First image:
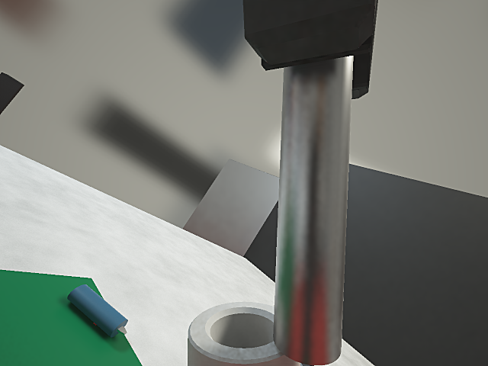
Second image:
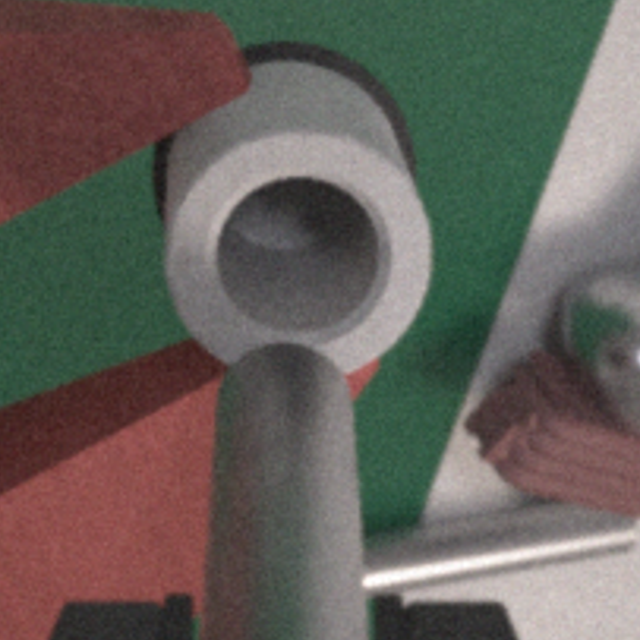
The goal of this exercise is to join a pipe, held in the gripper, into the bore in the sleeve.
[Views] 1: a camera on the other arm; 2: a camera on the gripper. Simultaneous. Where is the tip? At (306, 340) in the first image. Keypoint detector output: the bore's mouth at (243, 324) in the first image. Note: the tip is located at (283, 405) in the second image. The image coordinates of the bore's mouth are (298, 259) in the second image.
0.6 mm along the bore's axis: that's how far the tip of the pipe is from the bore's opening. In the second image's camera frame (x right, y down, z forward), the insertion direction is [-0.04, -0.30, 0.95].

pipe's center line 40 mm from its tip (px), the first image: (315, 113)
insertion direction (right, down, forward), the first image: [0.00, 1.00, -0.06]
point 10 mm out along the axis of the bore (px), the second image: (304, 295)
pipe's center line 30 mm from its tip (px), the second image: (283, 574)
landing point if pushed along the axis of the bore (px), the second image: (283, 402)
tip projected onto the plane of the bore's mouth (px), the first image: (306, 344)

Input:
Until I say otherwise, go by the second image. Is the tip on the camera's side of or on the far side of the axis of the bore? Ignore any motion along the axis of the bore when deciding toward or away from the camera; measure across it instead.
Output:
far side

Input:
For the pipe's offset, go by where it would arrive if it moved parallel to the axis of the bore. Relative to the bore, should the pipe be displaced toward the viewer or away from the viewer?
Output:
Toward the viewer

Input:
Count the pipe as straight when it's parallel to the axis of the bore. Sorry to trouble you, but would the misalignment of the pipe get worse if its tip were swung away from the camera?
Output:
No

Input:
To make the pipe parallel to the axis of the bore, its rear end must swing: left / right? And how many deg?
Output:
right, 3°

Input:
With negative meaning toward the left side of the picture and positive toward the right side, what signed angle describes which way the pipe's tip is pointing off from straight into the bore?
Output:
+3°

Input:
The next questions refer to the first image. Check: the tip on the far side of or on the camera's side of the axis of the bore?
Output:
camera's side

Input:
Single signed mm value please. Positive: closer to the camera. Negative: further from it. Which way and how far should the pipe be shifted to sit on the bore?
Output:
-5
